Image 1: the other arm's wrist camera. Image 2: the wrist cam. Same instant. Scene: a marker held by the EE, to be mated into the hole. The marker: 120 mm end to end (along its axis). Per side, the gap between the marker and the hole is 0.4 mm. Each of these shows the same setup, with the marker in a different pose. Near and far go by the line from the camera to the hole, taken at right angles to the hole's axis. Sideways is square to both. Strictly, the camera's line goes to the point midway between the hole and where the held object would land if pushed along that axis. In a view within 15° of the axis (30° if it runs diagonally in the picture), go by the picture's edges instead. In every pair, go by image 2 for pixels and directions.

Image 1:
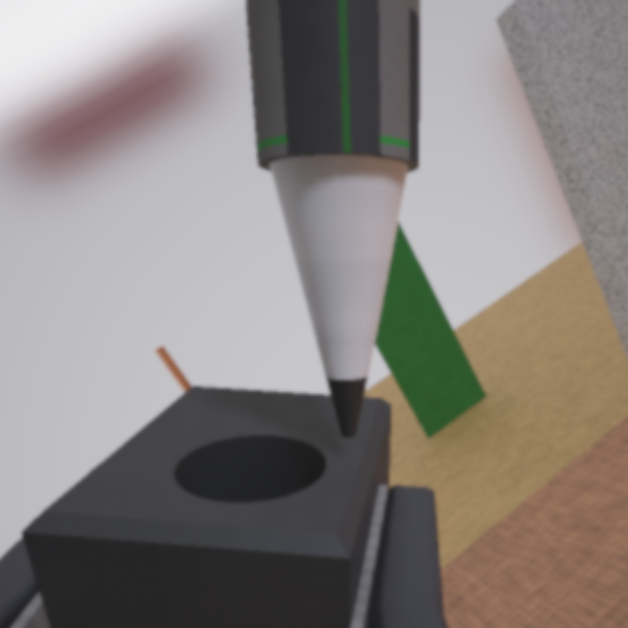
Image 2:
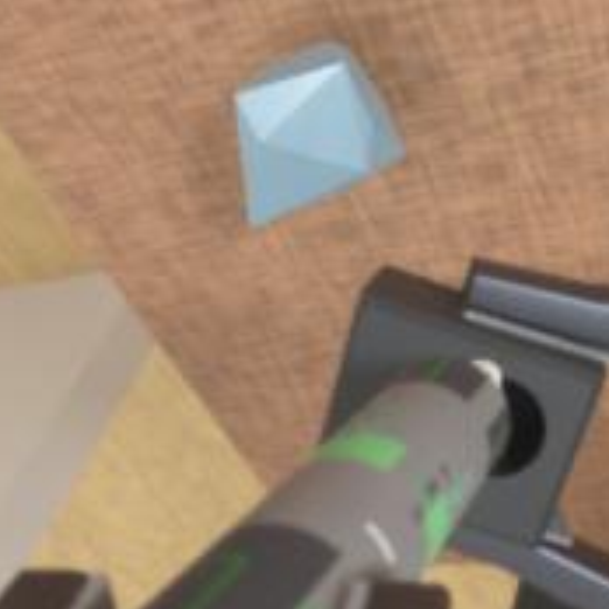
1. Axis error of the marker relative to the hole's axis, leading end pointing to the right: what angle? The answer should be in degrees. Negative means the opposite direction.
9
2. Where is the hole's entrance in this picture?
(493,428)

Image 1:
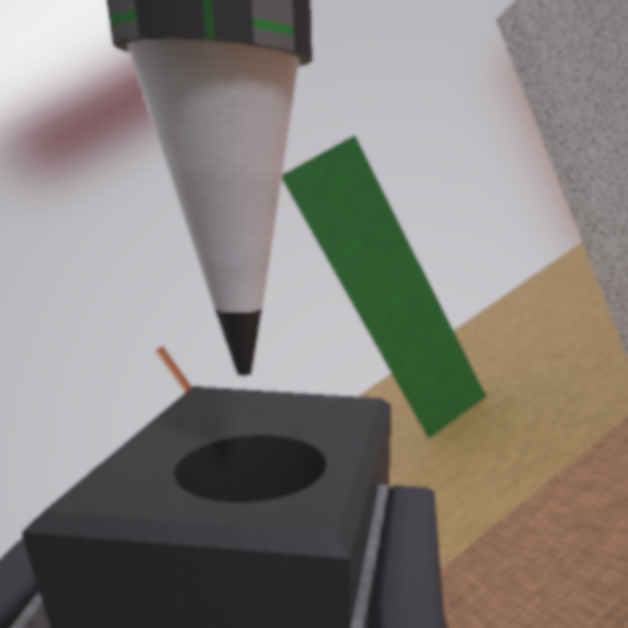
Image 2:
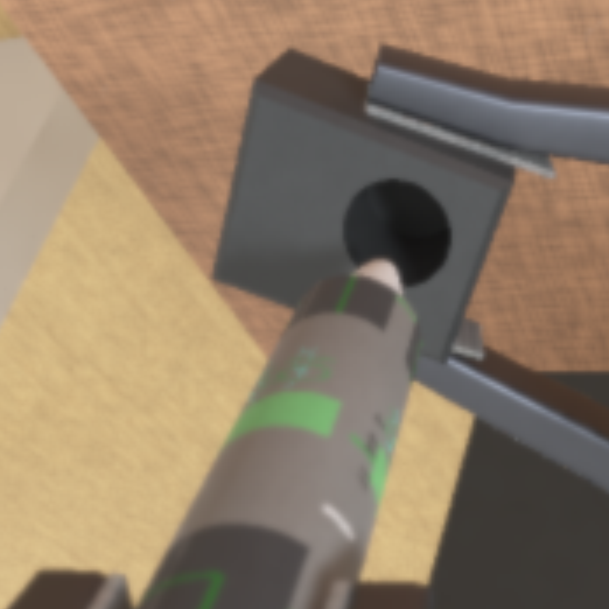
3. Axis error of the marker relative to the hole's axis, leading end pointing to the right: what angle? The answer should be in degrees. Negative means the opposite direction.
0
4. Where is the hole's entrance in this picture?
(397,235)

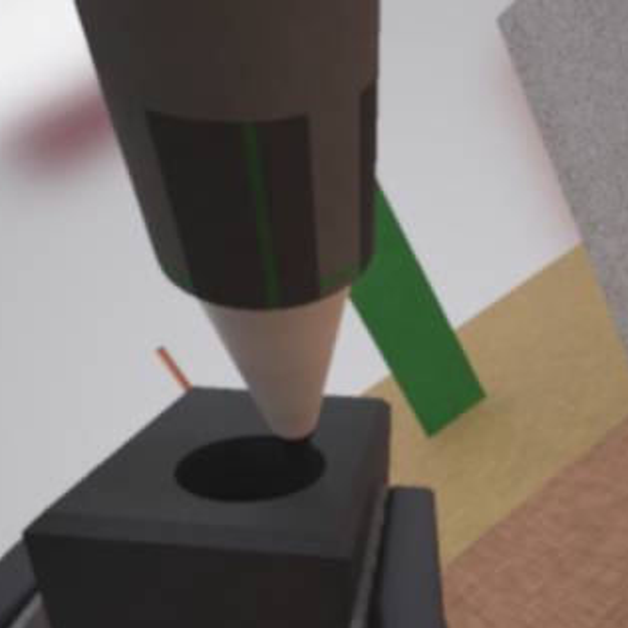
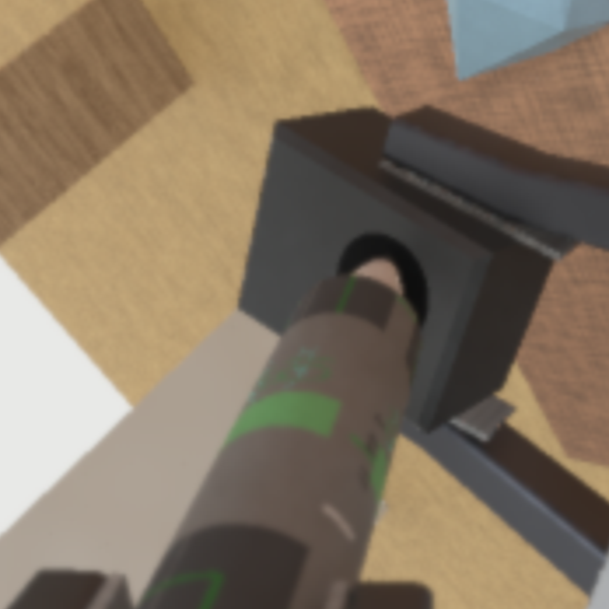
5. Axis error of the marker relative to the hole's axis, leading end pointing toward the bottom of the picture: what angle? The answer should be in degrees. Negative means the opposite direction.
-16
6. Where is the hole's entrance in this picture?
(381,290)
